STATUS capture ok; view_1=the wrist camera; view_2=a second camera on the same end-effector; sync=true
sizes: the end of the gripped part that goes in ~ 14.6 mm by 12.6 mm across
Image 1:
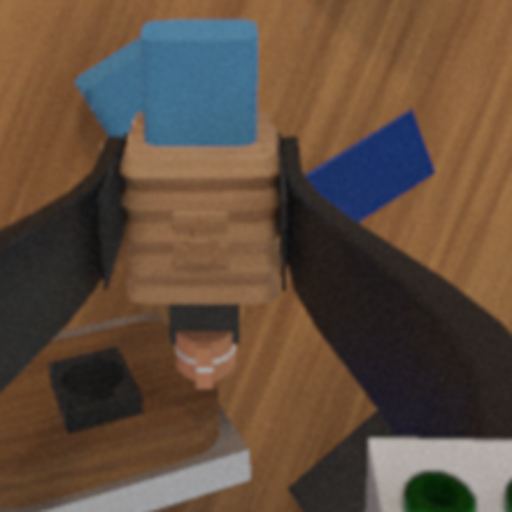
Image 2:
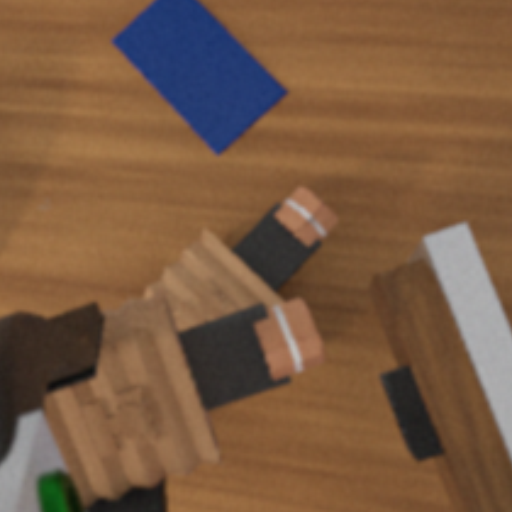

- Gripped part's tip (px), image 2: (312, 329)
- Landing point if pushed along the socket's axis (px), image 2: (361, 313)
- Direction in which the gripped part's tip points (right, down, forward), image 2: [0.94, -0.34, -0.10]

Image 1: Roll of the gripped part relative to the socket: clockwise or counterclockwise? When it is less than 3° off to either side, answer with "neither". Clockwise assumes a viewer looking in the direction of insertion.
Clockwise
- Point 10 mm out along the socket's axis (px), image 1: (90, 336)

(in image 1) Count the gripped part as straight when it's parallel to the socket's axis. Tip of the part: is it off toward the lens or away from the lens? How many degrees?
Away from the lens, 6°

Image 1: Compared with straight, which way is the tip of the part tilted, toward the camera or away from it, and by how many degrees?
Away from the camera, 6°
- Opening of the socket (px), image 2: (396, 415)

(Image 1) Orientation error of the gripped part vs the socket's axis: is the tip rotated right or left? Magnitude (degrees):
1° left
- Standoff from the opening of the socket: 9.2 mm

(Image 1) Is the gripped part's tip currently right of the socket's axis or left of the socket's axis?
Right

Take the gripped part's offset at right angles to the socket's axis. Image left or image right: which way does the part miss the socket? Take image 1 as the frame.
Image right

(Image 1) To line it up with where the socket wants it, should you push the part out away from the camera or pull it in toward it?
Push out
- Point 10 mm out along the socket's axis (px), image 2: (346, 430)
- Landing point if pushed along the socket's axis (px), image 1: (207, 401)
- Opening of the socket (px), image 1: (93, 376)
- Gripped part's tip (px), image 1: (205, 362)
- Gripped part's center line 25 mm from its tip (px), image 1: (203, 260)

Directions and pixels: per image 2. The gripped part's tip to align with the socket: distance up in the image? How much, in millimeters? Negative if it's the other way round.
-20.1
